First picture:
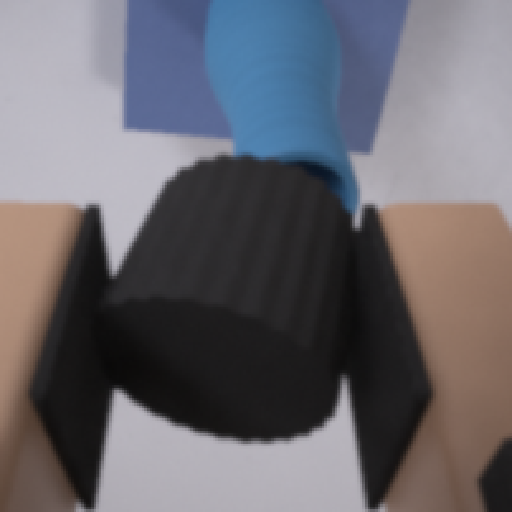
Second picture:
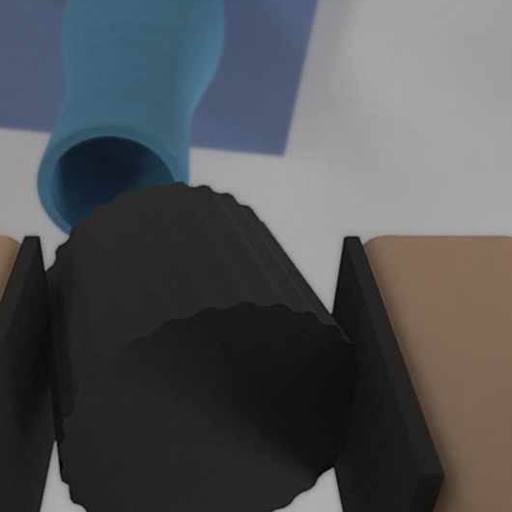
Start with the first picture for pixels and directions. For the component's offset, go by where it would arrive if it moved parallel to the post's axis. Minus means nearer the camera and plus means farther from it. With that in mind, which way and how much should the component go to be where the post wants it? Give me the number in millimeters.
+3.7 mm
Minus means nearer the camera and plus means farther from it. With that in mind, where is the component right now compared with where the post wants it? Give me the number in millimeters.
-3.7 mm
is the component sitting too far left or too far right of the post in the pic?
too far left
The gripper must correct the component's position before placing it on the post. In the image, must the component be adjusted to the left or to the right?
To the right
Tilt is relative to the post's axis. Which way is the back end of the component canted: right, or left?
It's canted left.
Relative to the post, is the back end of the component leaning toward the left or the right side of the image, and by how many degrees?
Toward the left side, 15 degrees
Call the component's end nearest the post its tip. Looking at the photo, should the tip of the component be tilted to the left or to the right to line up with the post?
To the left.
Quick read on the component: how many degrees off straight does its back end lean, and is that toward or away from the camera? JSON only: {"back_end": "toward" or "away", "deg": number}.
{"back_end": "away", "deg": 3}
